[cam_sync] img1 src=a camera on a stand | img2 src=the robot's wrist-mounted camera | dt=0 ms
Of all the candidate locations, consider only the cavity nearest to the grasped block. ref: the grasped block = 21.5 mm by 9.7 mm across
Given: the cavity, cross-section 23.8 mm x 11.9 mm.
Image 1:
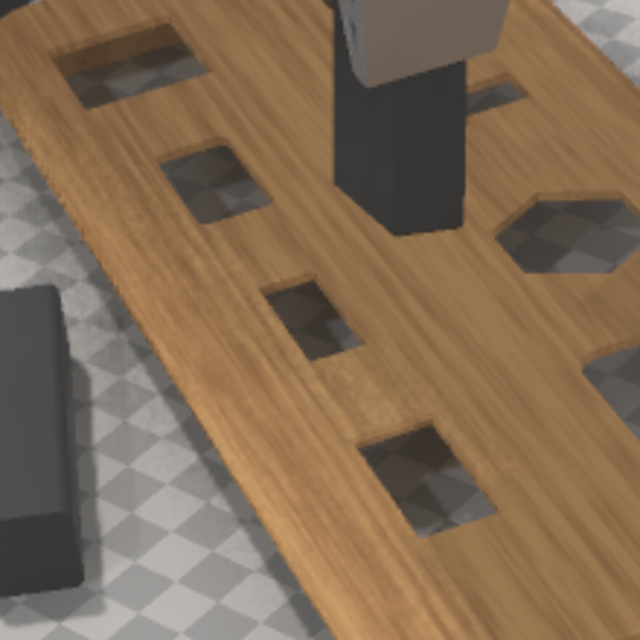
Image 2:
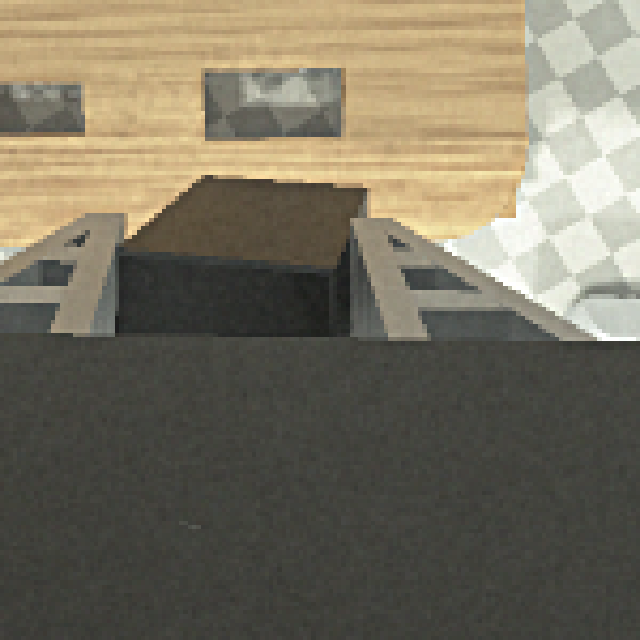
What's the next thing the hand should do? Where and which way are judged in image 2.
Swing the grasped block's tail end 11 deg right and 11 deg farther from the camera, pivoting on its tip. Then slide it straight in.
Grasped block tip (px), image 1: (397, 208)
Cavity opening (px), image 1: (425, 473)
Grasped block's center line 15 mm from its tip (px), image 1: (398, 95)
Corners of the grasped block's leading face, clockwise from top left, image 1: (339, 188), (399, 181), (458, 228), (394, 237)
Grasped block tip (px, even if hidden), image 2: (285, 219)
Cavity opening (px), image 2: (273, 105)
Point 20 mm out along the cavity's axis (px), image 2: (277, 148)
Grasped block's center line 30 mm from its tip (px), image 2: (237, 289)
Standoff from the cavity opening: 44 mm
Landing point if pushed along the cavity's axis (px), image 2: (273, 108)
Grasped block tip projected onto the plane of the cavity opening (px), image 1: (423, 474)
